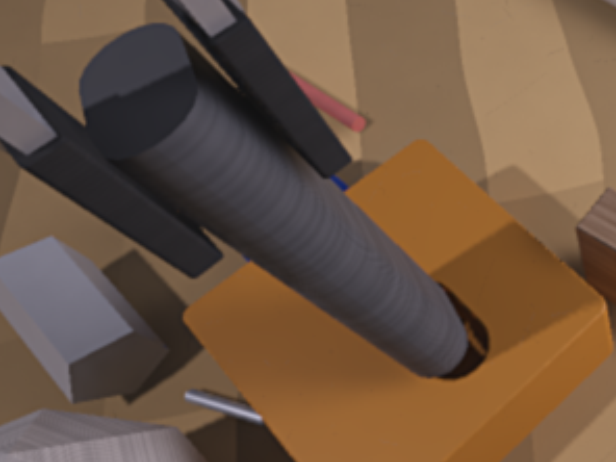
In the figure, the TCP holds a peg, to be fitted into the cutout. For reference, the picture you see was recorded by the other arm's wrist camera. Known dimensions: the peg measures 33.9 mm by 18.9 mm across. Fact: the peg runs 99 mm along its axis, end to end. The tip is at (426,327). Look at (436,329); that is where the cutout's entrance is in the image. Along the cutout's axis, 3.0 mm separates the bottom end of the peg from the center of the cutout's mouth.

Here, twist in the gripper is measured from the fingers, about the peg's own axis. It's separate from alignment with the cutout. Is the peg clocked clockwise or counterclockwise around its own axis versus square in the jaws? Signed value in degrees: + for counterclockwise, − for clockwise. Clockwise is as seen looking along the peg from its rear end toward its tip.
-13
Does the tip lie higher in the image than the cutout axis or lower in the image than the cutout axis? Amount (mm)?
lower, 1 mm
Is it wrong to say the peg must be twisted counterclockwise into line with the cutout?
No
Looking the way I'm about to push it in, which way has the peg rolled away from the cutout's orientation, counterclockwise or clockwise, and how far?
Clockwise, 13°.
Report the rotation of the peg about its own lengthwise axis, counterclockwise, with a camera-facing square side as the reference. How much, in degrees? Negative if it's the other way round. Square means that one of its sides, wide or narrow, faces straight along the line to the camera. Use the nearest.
-18
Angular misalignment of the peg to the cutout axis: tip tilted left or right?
right
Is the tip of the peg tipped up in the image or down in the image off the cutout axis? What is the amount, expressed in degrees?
down, 2°
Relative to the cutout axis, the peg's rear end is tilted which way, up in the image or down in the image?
up
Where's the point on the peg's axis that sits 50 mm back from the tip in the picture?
(320,239)
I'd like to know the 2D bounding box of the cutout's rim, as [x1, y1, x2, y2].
[386, 282, 487, 379]
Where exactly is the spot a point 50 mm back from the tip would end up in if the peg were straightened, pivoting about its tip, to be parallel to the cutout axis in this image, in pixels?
(358,244)
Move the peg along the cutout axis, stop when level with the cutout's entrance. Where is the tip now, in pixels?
(429,331)
